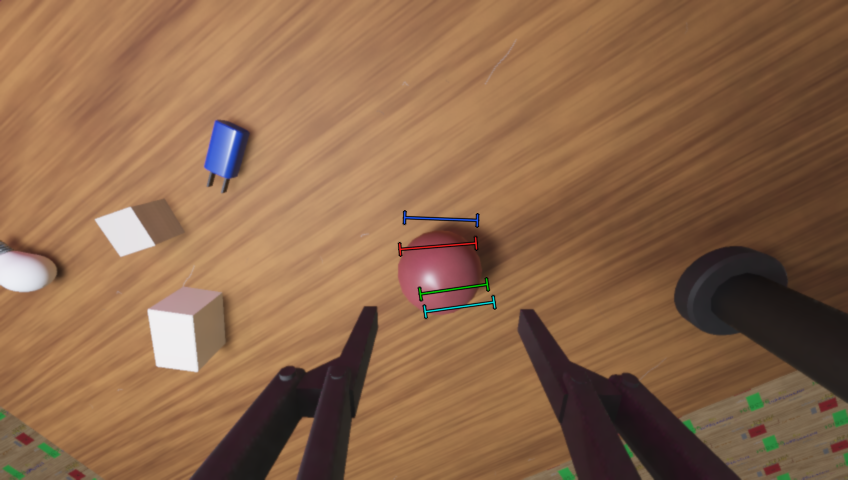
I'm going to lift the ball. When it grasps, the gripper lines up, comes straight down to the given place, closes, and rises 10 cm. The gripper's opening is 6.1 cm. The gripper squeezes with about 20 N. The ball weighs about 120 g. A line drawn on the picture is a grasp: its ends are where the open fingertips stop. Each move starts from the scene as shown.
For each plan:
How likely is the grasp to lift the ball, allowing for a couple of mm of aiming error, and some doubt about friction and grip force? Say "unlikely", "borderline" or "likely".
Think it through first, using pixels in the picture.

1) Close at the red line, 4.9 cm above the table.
Open fingertips: (400, 249) and (476, 243)
Way in: clear.
The fingers overlap it by 1.4 cm from their tips.
They meet a corner or a slope.
That's too steep for friction to hold.
Answer: unlikely

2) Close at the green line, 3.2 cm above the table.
Open fingertips: (420, 294) and (487, 284)
Way in: a finger hits the ball at (418, 305).
Answer: unlikely
